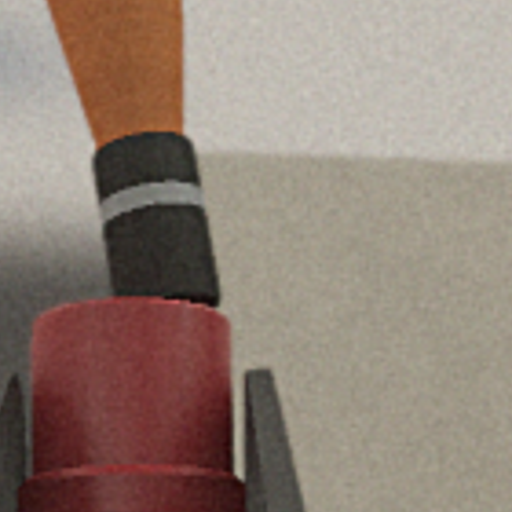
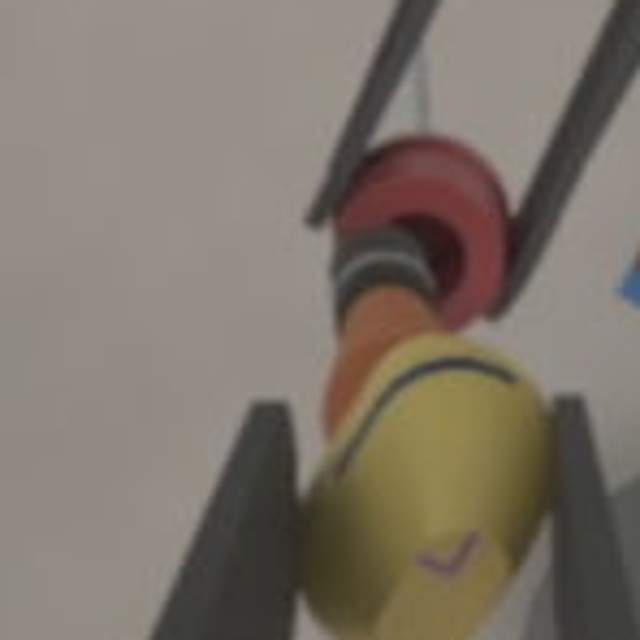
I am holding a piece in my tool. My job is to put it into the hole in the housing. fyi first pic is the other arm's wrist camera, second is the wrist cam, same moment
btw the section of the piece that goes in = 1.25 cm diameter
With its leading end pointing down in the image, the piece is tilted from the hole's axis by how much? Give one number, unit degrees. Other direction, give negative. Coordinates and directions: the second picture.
-6
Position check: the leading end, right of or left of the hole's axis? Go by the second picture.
Left
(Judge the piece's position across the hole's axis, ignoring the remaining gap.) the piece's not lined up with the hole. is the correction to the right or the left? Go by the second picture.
to the right
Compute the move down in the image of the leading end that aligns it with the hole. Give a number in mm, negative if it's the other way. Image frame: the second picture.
-0.6
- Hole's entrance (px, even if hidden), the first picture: [132, 323]
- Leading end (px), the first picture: [169, 311]
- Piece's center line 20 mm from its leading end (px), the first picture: [142, 152]
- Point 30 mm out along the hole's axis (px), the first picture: [130, 77]
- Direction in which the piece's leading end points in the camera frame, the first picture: [0.17, 0.95, -0.28]
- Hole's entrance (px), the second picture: [418, 260]
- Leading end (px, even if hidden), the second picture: [377, 269]
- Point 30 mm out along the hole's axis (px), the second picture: [410, 326]
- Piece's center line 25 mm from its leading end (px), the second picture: [392, 344]
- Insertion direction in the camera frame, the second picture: [-0.03, -0.28, 0.96]
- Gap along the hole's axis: 2.2 mm
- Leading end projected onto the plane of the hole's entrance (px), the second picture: [378, 265]
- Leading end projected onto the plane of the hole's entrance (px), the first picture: [170, 329]
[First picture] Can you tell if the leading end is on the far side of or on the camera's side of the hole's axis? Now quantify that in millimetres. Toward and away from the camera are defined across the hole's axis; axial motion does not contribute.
Far side, 2.9 mm
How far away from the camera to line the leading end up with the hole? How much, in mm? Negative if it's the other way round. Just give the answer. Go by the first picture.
-2.9
